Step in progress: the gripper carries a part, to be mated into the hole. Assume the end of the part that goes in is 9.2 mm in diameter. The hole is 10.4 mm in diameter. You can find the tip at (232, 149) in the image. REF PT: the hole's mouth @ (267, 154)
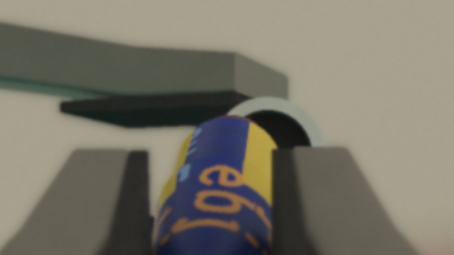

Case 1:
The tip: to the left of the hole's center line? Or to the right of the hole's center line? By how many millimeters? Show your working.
Tip at (232, 149), hole at (267, 154)
Gap along the axis ≈ 2.8 mm
Pushed straight in, it lands at (233, 151)
Its miss has a component of 34.5 px left
Scale that way ≈ 7.91 px/mm
Offset = 34.5 / 7.91 = 4.4 mm
So: Left, 4.4 mm
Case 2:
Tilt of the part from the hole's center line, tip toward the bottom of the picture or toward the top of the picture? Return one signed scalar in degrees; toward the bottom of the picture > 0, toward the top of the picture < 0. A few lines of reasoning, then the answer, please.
Tip at (232, 149)
20 mm back along its center line: (221, 213)
If it were straight, that would be at (223, 129)
The difference has a component of 82.0 px toward the bottom of the picture
At about 9.66 px/mm, that's 82.0 / 9.66 = 8.5 mm
Its back end leans asin(8.5 / 20) = 25° that way, so its tip points toward the top of the picture
So: -25
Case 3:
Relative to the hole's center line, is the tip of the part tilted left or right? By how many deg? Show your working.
Tip at (232, 149)
20 mm back along its center line: (221, 213)
If it were straight, that would be at (223, 129)
The difference has a component of 3.4 px left
At about 9.43 px/mm, that's 3.4 / 9.43 = 0.4 mm
Its back end leans asin(0.4 / 20) = 1° that way, so its tip points right
So: Right, 1 degree
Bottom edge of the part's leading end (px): (233, 182)
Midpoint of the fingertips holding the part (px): (211, 252)
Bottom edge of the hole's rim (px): (268, 196)
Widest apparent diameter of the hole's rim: 84 px
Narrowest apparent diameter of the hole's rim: 82 px
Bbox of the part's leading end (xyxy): [197, 115, 266, 182]
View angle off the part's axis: 20 degrees
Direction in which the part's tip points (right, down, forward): [0.08, -0.14, 0.99]
